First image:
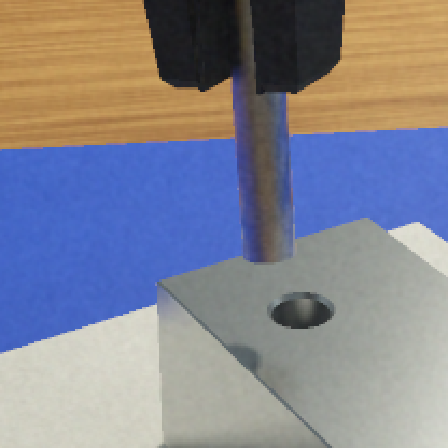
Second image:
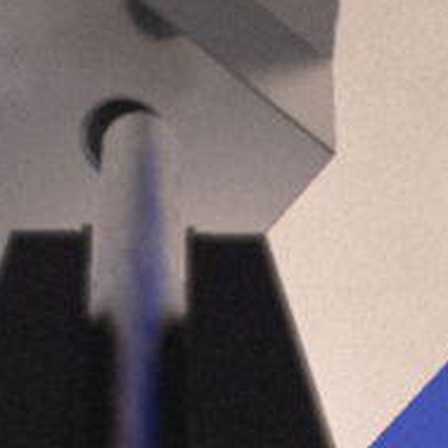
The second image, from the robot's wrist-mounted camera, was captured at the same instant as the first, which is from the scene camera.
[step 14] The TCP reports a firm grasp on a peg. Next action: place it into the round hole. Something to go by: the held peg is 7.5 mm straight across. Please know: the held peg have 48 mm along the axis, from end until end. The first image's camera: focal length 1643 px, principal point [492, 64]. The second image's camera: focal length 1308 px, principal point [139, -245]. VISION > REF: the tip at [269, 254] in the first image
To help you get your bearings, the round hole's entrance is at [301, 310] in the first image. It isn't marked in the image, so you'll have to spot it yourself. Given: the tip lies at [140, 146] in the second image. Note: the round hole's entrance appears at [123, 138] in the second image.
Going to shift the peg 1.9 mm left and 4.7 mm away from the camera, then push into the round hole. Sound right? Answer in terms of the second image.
No. Tilt the peg's rear end 9° left and 6° towards the camera, pivoting on its tip. Then make that move, and slide it straight in.
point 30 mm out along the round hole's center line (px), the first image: [301, 126]
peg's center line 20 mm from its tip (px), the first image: [261, 119]
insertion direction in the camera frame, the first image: [-0.05, 0.91, 0.40]
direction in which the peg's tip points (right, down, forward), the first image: [0.03, 0.97, 0.23]
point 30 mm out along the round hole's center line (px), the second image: [73, 274]
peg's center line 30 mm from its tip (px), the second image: [136, 355]
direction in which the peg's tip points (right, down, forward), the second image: [0.01, -0.26, 0.97]
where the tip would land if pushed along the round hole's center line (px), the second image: [153, 106]
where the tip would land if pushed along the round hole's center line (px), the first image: [269, 319]
